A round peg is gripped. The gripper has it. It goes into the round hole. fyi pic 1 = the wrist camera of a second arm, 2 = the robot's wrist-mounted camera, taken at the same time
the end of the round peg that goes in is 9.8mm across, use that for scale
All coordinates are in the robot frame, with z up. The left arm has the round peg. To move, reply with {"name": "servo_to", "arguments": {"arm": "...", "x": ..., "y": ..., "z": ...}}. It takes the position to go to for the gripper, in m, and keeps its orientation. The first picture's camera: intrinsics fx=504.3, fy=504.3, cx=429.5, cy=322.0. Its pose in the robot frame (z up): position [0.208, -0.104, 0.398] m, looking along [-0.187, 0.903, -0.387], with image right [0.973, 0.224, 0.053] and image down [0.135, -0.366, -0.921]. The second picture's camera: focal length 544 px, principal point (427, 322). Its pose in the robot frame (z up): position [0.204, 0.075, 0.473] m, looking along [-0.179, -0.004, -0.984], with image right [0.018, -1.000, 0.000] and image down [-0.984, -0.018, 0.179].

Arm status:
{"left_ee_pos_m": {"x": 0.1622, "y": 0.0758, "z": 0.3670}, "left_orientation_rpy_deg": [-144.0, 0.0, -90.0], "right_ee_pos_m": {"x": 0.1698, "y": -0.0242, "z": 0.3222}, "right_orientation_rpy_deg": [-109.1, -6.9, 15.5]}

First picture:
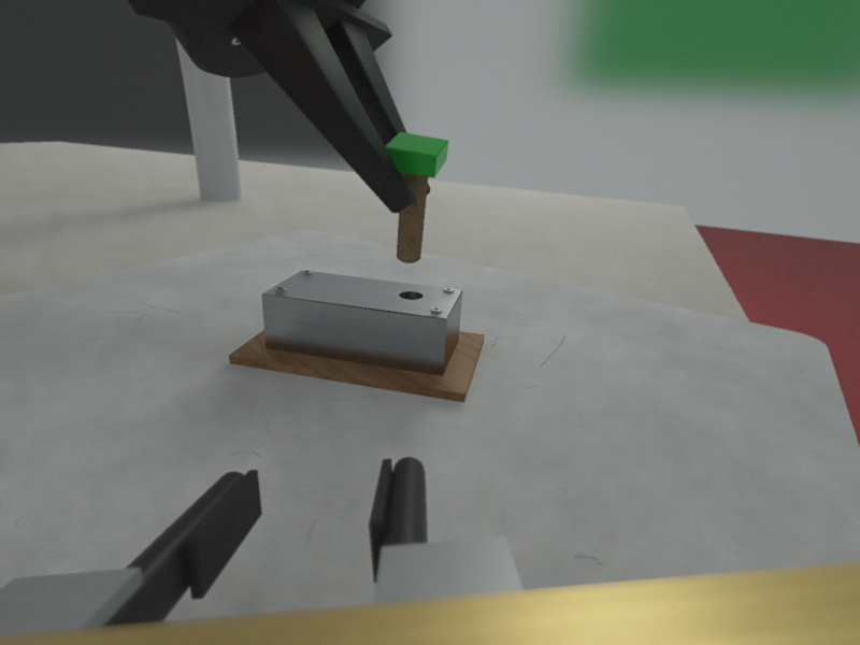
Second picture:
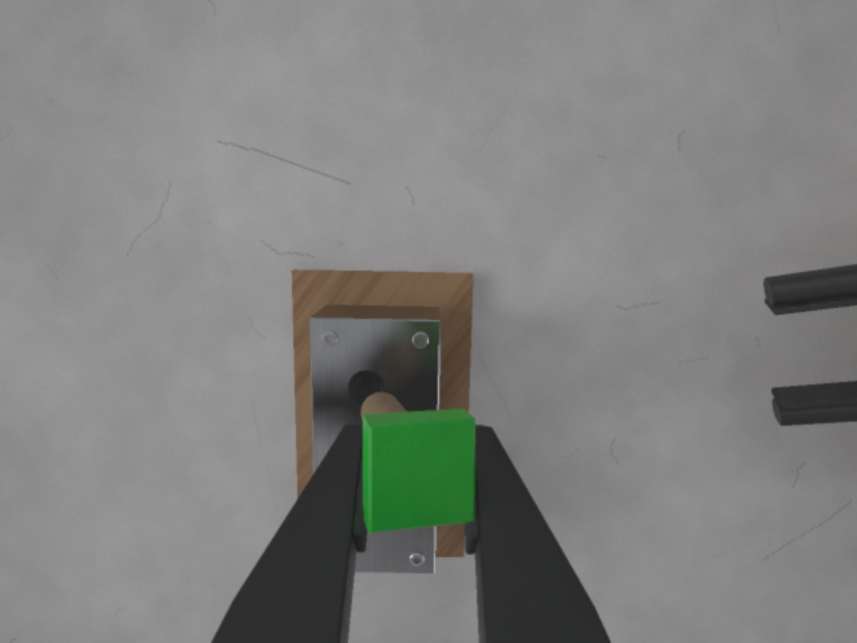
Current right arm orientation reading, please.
[-109.1, -6.9, 15.5]
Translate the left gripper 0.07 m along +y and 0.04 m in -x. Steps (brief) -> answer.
Now at {"x": 0.1622, "y": 0.0758, "z": 0.3670}
Move by {"x": -0.0400, "y": 0.0700, "z": 0.0000}
x: 0.1622 - 0.0400 = 0.1222
y: 0.0758 + 0.0700 = 0.1458
z: 0.3670 + 0.0000 = 0.3670
So: {"name": "servo_to", "arguments": {"arm": "left", "x": 0.1222, "y": 0.1458, "z": 0.3670}}
